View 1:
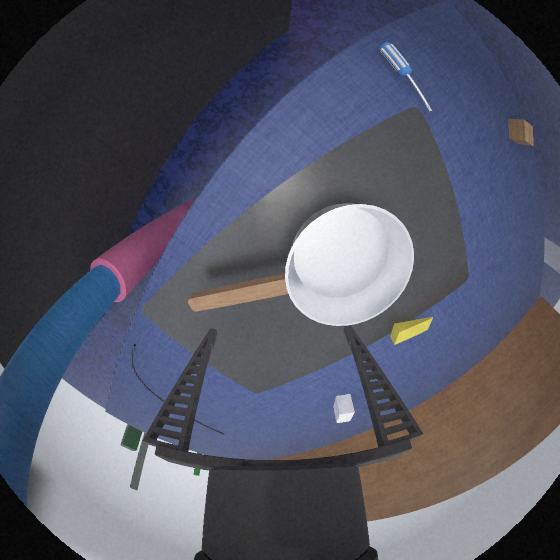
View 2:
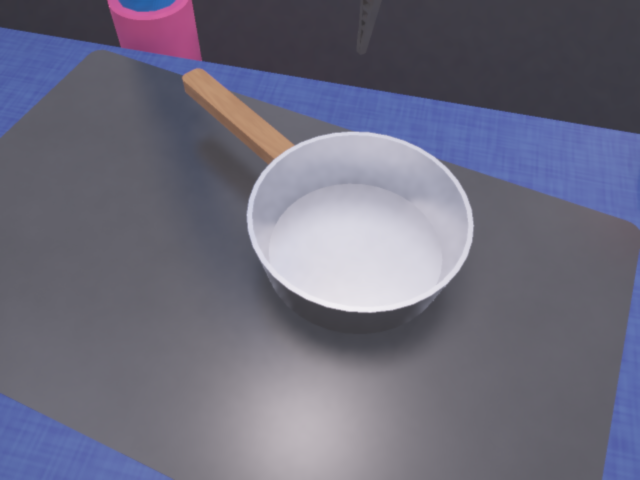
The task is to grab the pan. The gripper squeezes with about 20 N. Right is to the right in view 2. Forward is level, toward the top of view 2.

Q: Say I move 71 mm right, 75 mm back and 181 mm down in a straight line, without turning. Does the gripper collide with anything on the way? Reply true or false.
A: true
